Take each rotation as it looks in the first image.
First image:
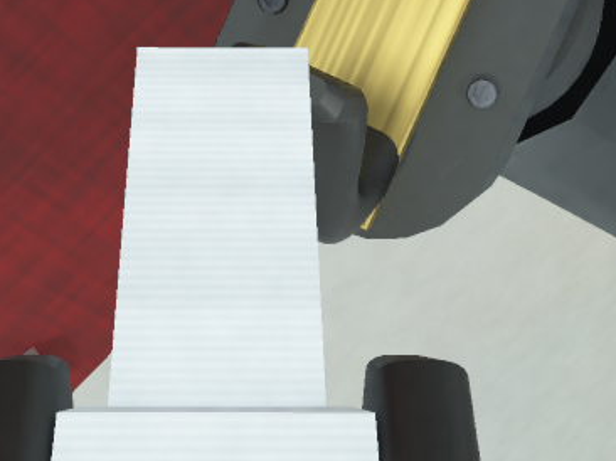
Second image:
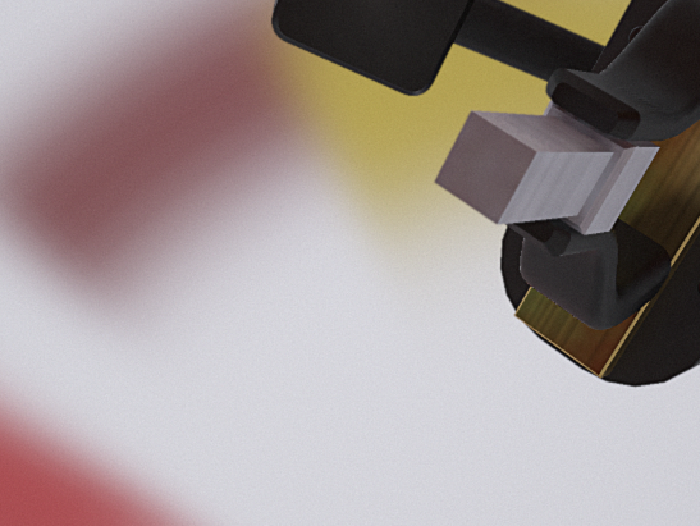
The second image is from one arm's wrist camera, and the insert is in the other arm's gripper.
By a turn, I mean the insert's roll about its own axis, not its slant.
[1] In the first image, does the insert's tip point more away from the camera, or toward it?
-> away
